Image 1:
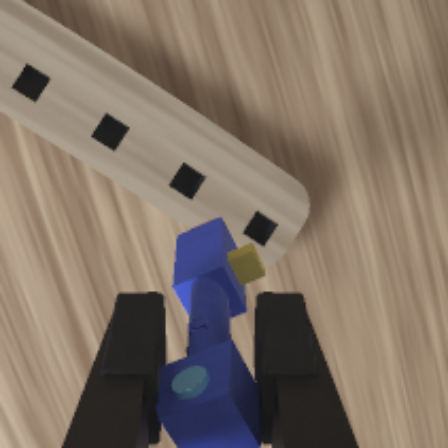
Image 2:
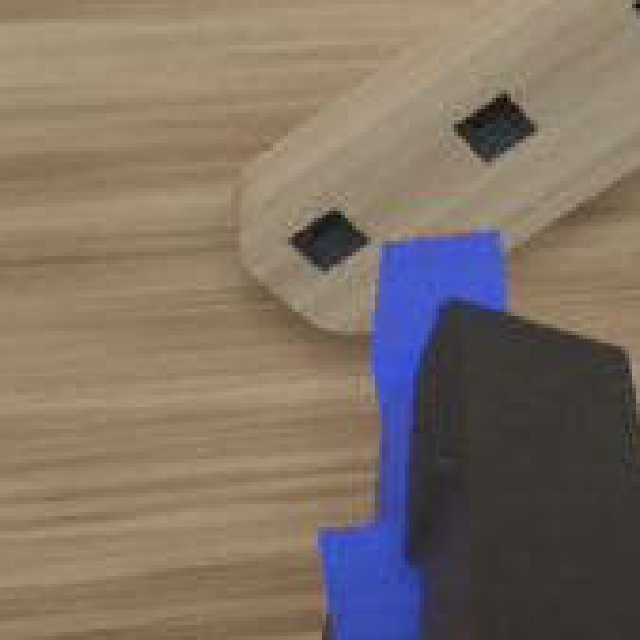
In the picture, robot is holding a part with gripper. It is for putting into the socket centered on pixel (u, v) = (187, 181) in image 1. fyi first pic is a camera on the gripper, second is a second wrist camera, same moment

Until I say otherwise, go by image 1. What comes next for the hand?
Tilt the part's rear end 12° to the right and 17° toward the top of the picture, pivoting on its tip. Turn it 29° anticlockwise, as seen from its rear end. Move the part 11.1 mm toward the top of the picture. Then slide it straight in.
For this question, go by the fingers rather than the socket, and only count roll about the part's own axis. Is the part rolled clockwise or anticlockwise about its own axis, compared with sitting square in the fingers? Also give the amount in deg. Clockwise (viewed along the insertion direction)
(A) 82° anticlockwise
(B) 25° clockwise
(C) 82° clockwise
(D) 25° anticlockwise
D
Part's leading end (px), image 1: (210, 235)
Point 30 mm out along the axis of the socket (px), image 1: (213, 190)
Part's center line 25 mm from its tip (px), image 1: (210, 287)
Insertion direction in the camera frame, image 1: [-0.22, -0.24, 0.94]
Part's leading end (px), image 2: (448, 260)
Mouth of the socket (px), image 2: (495, 128)
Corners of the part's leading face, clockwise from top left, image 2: (408, 231), (479, 224), (486, 288), (417, 295)
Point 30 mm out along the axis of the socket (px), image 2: (556, 306)
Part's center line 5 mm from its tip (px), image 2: (447, 281)
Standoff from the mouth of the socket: 25.0 mm
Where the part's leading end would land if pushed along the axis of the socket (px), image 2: (405, 113)
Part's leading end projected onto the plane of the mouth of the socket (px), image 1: (189, 222)
